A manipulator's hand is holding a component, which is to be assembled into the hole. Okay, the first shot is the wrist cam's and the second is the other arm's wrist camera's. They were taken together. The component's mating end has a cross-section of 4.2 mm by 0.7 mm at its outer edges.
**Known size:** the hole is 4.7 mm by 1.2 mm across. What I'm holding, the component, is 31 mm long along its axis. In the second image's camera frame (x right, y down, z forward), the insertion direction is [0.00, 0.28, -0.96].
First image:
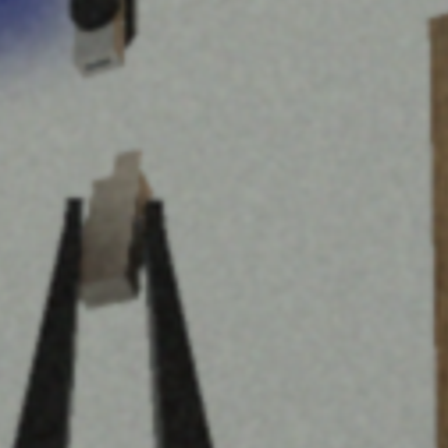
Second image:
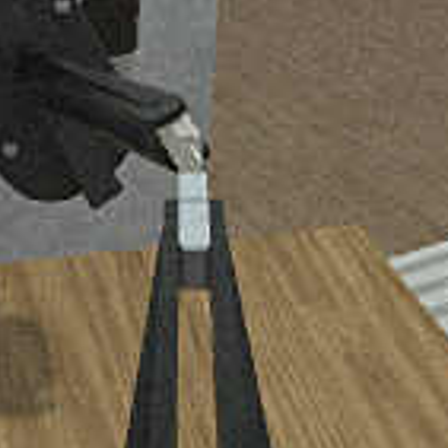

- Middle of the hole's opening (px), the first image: (98, 64)
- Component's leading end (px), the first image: (128, 153)
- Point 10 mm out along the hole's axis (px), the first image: (97, 106)
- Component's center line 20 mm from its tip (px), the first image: (114, 238)
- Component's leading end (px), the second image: (201, 170)
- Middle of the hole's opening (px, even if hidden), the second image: (192, 194)
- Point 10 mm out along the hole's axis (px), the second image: (192, 169)
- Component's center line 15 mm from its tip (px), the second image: (182, 141)
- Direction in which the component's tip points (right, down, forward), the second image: [0.25, 0.27, -0.93]
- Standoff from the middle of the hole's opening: 0.020 m
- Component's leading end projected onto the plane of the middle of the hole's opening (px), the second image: (203, 220)
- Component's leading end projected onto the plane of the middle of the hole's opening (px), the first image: (128, 62)
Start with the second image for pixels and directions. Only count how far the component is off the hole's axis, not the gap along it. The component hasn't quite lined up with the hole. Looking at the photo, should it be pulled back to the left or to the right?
It should be pulled back to the left.
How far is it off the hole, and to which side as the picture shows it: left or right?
2 mm to the right
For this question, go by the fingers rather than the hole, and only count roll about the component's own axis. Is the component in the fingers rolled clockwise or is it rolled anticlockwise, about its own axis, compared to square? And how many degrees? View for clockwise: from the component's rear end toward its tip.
Hard to tell from this view: somewhere between 7° anticlockwise and 41° anticlockwise. I'd look again from closer, or from another side.
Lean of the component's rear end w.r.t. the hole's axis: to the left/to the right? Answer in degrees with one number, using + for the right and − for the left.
-14
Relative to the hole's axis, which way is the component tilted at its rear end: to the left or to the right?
Left
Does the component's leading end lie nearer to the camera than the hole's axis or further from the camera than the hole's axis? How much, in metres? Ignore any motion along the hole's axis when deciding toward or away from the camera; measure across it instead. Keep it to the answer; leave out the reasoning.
0.005 m further
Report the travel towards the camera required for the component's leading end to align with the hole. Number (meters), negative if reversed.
0.005
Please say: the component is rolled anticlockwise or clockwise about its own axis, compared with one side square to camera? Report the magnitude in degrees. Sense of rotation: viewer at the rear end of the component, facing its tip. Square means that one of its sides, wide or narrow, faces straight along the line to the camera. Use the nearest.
Can't tell exactly from this view: somewhere between 0° and 34° anticlockwise. A closer look or another angle would help.
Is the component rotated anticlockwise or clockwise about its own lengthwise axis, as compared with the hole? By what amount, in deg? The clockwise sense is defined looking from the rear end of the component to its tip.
Unclear from this view: somewhere between 21° clockwise and 13° anticlockwise. I'd look again from closer, or from another side.
